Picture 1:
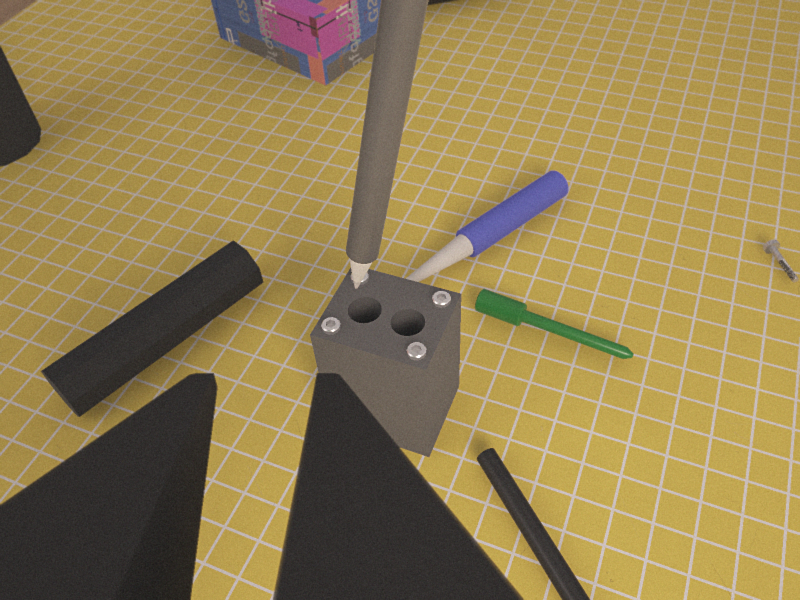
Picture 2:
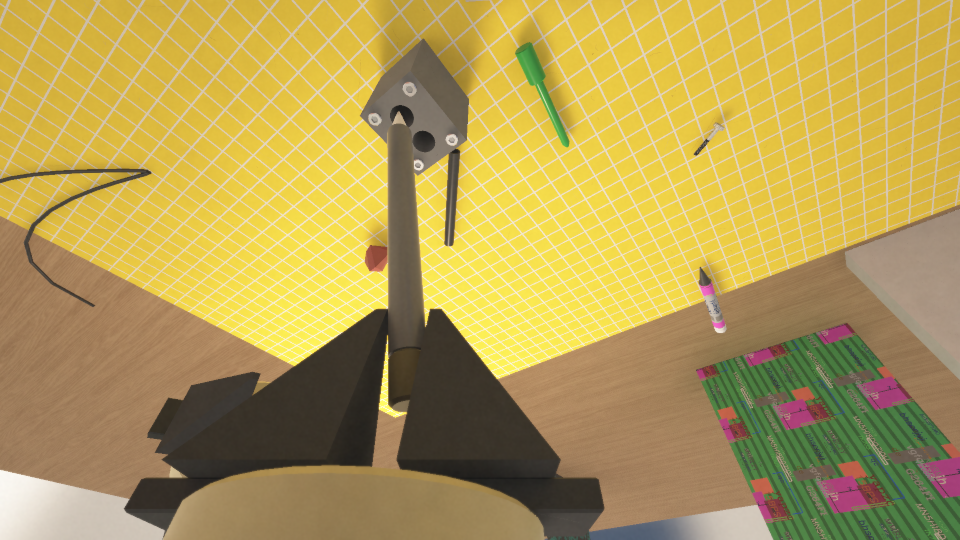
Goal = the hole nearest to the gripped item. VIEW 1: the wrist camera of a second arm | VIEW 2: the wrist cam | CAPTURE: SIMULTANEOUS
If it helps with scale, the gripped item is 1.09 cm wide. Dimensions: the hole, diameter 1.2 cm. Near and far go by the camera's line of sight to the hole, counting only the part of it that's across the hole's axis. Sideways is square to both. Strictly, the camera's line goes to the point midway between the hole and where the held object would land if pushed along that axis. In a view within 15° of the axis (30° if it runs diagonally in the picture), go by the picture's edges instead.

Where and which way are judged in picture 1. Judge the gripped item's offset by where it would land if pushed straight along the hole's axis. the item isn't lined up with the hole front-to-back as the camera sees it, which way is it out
back, away from the camera

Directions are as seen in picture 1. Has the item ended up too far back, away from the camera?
Yes

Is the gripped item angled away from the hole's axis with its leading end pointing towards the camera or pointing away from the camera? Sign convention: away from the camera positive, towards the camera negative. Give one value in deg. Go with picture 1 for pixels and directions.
4
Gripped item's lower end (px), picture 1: (356, 287)
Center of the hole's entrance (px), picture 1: (364, 309)
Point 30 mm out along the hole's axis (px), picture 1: (356, 249)
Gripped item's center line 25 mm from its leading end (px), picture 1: (364, 238)
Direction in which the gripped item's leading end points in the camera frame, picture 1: [-0.15, 0.61, 0.78]
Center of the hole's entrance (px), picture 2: (402, 117)
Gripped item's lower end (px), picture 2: (398, 112)
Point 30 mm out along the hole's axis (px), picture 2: (392, 144)
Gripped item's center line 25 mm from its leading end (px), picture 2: (399, 142)
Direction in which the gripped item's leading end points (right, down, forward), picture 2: [-0.15, -0.78, 0.61]
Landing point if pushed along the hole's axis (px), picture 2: (400, 106)
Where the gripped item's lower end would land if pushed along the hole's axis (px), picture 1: (358, 300)

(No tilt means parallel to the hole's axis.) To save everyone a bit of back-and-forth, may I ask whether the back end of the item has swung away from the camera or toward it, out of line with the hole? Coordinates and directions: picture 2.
Away

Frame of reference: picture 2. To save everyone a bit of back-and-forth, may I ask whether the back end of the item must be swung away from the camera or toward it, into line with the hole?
Toward
